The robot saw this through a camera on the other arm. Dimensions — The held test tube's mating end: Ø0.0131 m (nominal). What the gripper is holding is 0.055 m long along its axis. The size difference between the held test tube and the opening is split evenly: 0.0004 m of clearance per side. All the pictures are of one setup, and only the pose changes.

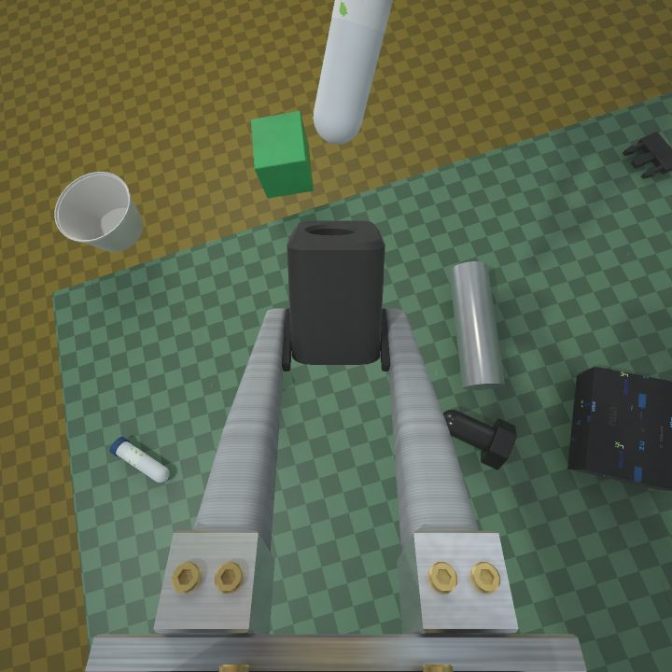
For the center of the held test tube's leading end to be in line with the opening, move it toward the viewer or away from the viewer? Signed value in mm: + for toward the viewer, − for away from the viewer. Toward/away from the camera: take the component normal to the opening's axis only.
-0.3

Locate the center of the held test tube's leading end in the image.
(332,142)

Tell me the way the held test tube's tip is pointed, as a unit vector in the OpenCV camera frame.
[-0.24, 0.81, 0.53]

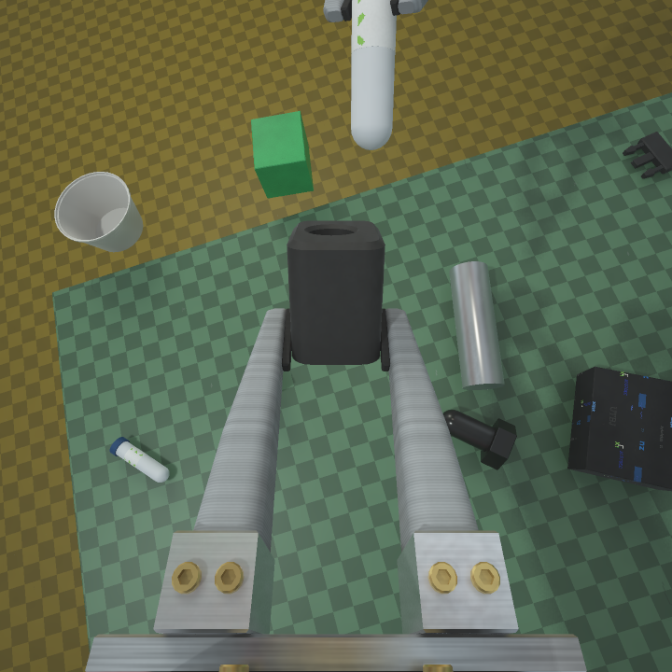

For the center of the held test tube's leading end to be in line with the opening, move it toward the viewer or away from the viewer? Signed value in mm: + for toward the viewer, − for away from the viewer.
21.9

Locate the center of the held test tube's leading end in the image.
(371,149)

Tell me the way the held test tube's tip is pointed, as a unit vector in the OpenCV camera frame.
[0.00, 0.95, 0.30]

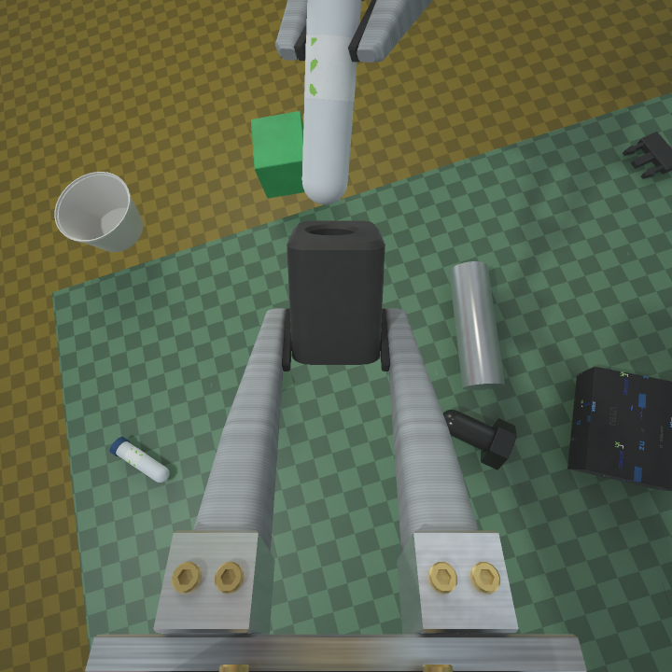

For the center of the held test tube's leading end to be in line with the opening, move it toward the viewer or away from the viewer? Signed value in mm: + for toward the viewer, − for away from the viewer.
1.5

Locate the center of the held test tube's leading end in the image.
(323,203)

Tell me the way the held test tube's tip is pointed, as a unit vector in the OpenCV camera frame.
[-0.07, 0.89, 0.46]

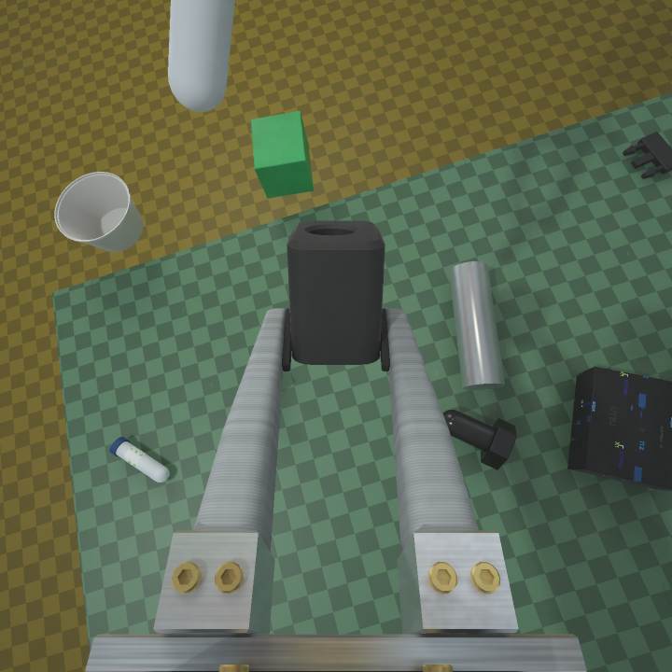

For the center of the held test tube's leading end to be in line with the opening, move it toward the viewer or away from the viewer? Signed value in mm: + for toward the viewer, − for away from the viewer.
-6.2

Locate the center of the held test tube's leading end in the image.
(195,110)

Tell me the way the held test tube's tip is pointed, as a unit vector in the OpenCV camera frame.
[-0.25, 0.81, 0.54]

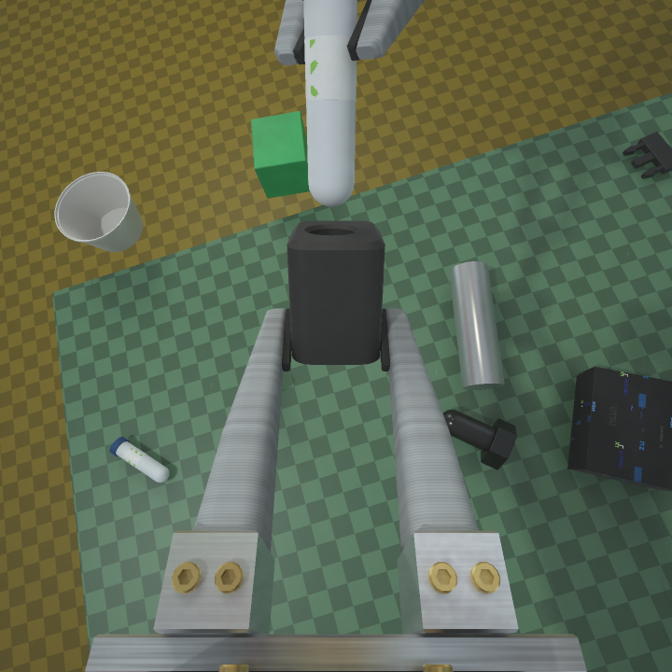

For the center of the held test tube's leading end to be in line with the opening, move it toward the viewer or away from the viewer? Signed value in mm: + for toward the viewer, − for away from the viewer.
0.0

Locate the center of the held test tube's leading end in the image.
(331,206)

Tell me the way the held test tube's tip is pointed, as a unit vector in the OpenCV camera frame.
[0.00, 0.90, 0.43]

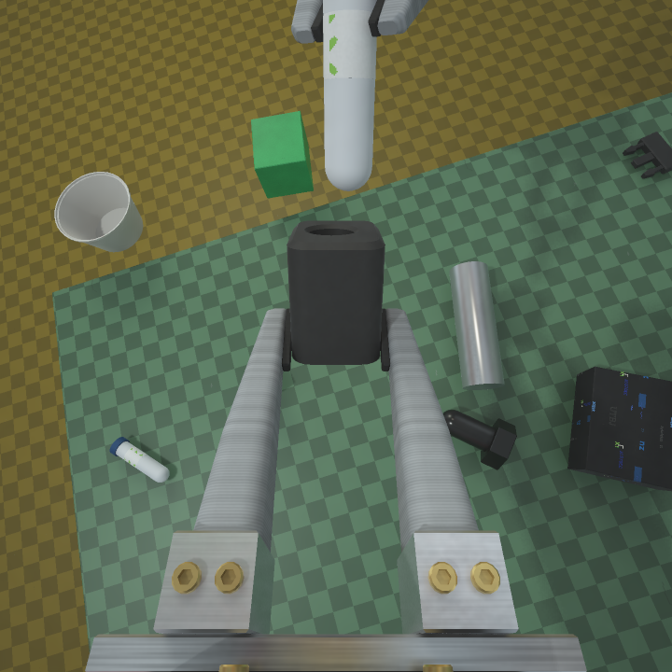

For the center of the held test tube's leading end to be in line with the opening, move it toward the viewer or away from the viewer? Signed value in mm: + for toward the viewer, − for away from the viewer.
-2.0

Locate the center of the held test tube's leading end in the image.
(348,190)

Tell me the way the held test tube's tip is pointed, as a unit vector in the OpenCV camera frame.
[0.00, 0.90, 0.43]

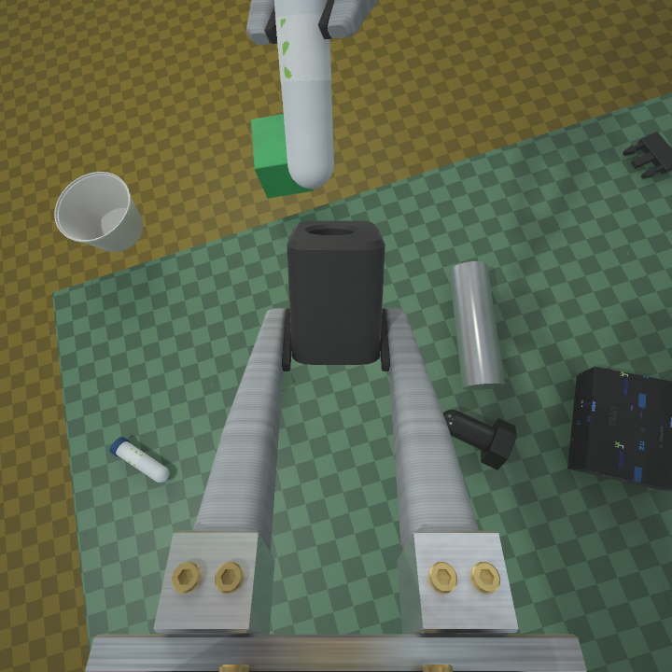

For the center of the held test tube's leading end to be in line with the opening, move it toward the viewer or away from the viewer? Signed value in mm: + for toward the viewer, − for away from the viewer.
3.0

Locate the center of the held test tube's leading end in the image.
(312,187)

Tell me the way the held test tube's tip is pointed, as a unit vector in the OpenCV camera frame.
[0.03, 0.86, 0.50]

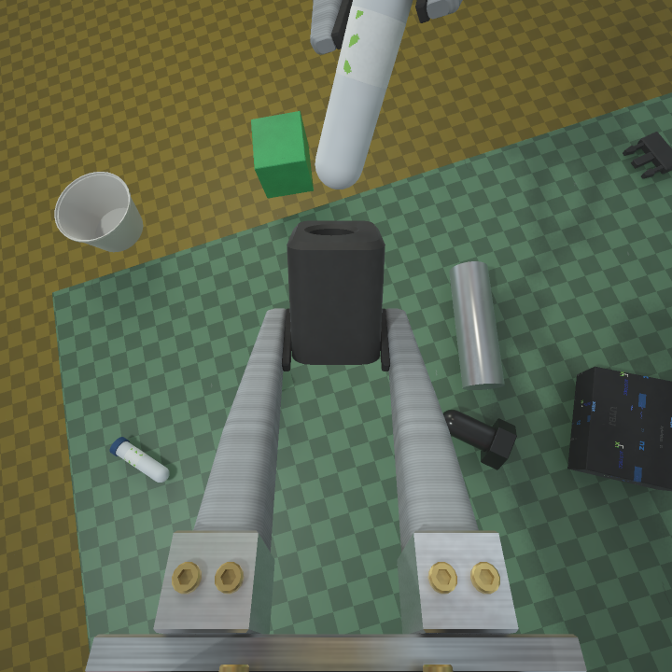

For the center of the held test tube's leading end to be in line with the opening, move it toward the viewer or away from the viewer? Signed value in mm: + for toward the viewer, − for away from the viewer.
-2.5

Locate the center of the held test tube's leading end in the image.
(332,187)

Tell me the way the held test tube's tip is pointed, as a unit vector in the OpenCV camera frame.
[-0.27, 0.80, 0.53]
